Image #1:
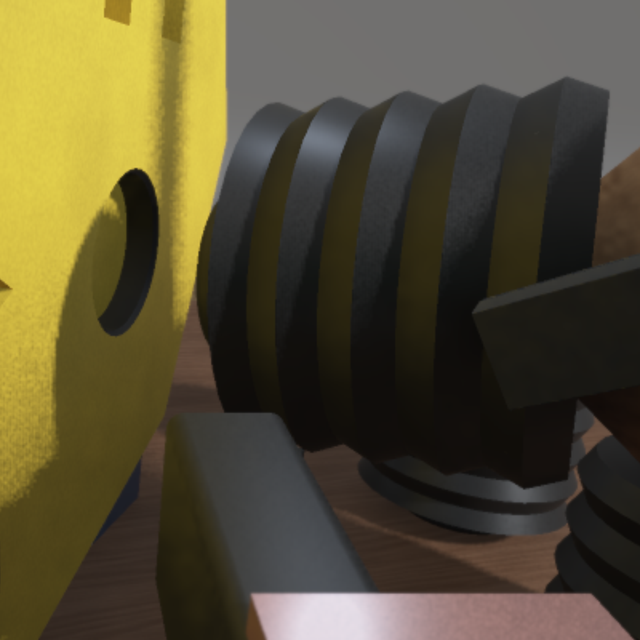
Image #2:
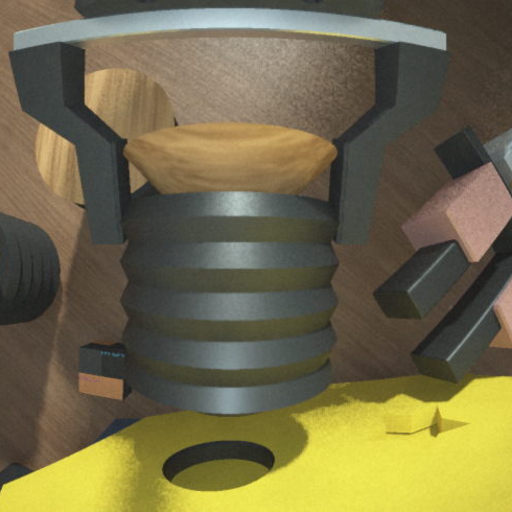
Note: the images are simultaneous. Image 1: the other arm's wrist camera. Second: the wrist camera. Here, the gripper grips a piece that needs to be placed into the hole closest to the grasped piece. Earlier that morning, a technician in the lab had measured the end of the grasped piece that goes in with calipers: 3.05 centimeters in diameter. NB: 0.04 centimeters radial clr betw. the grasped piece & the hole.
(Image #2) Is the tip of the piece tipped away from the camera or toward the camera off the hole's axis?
Away
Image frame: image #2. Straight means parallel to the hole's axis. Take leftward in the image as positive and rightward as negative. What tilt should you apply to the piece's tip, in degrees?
-6°
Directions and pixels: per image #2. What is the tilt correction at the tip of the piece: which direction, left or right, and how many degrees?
Right, 6°
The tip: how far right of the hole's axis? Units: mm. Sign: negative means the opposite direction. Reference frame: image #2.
+5.5
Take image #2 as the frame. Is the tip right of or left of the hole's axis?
Right
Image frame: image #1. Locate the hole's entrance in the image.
x=128, y=253
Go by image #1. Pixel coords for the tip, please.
x=229, y=274
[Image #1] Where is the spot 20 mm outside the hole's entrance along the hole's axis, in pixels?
x=227, y=267
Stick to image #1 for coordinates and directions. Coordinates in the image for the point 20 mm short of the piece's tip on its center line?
x=345, y=279
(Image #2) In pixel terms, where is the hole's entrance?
x=218, y=462
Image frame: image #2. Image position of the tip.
x=228, y=394
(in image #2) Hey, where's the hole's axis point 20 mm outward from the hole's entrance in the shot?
x=210, y=402
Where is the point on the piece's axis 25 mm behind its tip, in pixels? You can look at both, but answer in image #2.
x=229, y=309
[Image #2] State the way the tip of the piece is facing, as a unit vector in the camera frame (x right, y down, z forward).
[-0.01, 1.00, -0.04]
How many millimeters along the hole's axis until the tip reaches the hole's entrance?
22.1 mm
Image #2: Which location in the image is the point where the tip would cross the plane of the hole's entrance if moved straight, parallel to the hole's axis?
x=236, y=460
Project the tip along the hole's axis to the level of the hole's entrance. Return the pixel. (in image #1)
x=117, y=258
